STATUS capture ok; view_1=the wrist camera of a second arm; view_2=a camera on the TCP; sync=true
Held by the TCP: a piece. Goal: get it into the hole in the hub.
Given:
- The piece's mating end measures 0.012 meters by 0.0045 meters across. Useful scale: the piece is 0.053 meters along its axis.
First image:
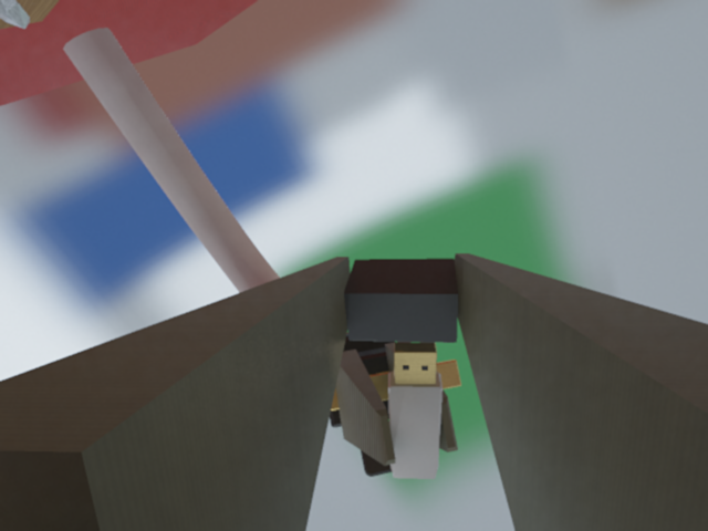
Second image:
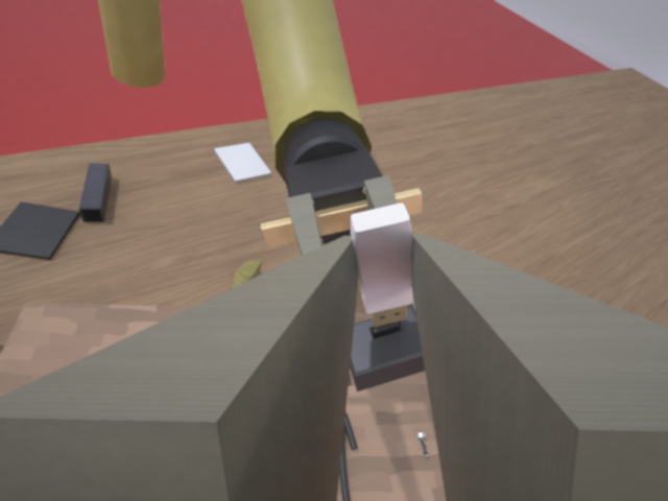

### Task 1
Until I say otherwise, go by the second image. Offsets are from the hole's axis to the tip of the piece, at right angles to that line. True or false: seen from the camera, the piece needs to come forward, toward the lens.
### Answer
True

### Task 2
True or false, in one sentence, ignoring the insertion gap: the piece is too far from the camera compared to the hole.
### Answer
True, it is too far from the camera.

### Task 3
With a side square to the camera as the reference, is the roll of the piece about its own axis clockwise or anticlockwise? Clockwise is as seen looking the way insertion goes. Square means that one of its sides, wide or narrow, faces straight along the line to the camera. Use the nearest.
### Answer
Anticlockwise

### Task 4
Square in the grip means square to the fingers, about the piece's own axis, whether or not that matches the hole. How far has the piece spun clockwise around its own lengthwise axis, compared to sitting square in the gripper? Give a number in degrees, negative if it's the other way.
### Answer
-13
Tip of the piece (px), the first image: [415, 347]
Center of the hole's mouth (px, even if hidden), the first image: [410, 330]
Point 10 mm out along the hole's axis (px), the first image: [411, 357]
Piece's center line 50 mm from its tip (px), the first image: [413, 464]
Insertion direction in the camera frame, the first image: [-0.09, -0.89, -0.45]
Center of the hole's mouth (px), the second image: [387, 328]
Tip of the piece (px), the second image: [388, 318]
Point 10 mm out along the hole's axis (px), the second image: [386, 314]
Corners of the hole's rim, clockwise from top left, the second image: [368, 327], [400, 317], [405, 329], [372, 339]
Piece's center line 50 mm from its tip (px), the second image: [380, 225]
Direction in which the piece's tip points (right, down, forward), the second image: [0.14, 0.63, 0.76]
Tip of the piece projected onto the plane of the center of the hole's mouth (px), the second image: [388, 324]
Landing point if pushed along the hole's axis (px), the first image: [414, 333]

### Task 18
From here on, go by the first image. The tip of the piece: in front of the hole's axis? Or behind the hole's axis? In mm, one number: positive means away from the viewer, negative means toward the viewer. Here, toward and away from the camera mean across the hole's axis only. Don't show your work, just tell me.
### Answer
-1.3

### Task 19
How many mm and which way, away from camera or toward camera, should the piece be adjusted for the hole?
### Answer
1.3 mm away from the camera.
